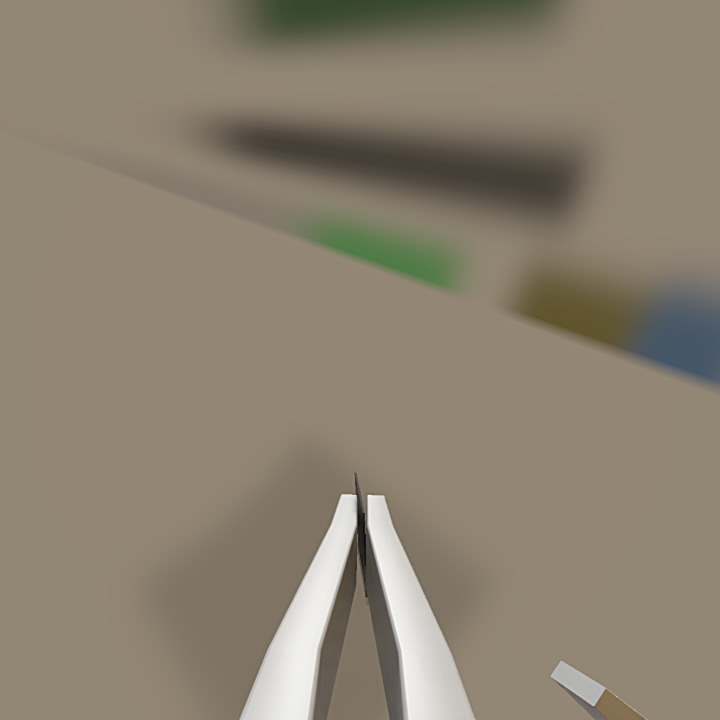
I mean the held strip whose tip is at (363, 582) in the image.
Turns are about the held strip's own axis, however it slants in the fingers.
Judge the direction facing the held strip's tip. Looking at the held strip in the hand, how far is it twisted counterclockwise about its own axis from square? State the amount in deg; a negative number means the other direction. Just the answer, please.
-9.6
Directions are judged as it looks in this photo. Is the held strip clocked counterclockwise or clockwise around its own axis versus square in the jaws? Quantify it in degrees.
counterclockwise, 9.6 degrees
